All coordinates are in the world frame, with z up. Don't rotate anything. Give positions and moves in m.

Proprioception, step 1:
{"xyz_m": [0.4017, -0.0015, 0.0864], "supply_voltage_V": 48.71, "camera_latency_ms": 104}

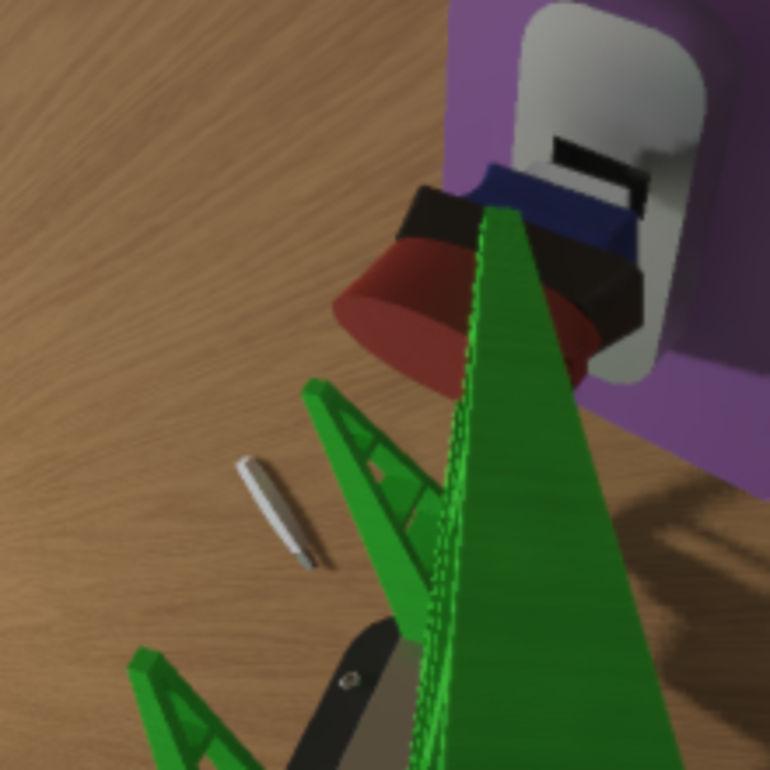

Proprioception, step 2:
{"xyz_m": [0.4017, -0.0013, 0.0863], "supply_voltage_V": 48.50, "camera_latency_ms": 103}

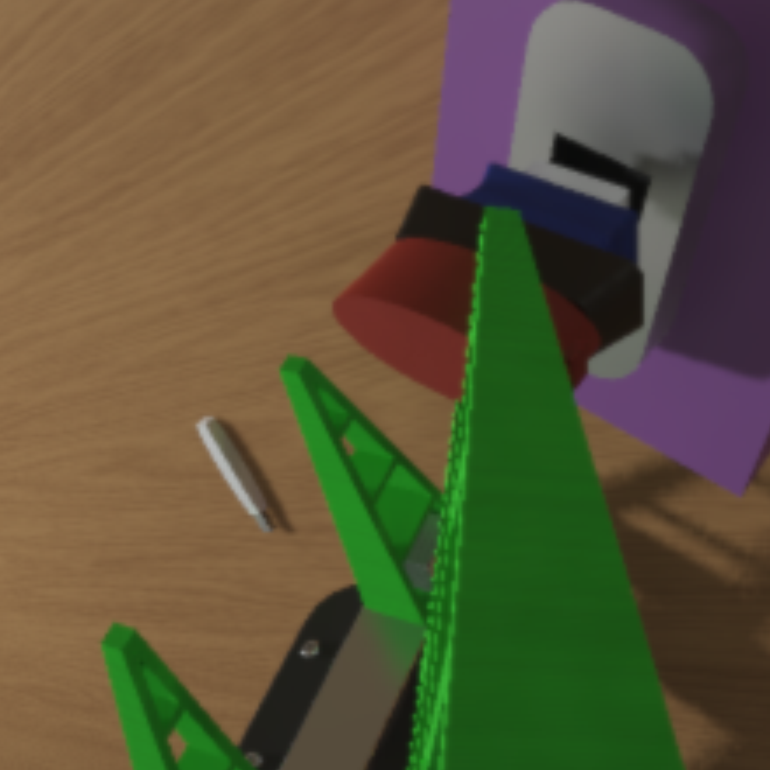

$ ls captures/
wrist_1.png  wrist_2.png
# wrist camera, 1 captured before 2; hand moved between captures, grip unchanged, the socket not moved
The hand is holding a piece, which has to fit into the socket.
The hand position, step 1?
[0.4017, -0.0015, 0.0864]
